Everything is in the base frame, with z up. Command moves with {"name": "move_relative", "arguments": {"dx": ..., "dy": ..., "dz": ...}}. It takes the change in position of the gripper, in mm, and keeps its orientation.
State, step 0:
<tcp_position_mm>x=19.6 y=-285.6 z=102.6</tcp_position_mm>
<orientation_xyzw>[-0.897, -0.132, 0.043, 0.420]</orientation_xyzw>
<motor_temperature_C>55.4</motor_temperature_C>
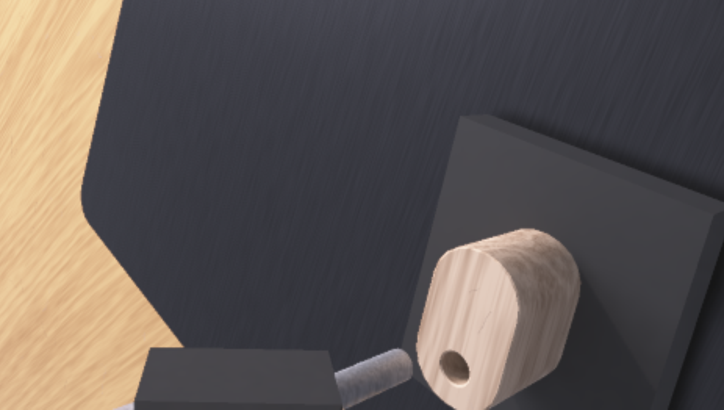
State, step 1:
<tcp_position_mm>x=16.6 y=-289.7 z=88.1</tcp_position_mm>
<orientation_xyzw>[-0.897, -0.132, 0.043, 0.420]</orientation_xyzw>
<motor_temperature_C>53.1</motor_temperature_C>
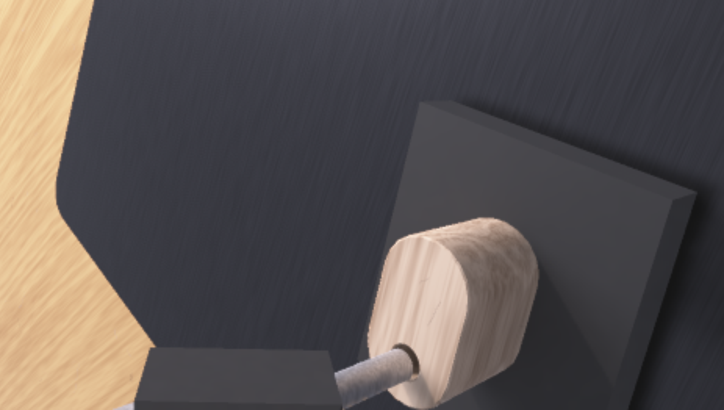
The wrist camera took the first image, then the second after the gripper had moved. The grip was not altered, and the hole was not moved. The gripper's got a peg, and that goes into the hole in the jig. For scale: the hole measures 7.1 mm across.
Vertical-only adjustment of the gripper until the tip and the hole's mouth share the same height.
{"name": "move_relative", "arguments": {"dx": 0.0, "dy": 0.0, "dz": -1.5}}
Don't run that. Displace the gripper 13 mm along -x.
{"name": "move_relative", "arguments": {"dx": -13.0, "dy": 0.0, "dz": 0.0}}
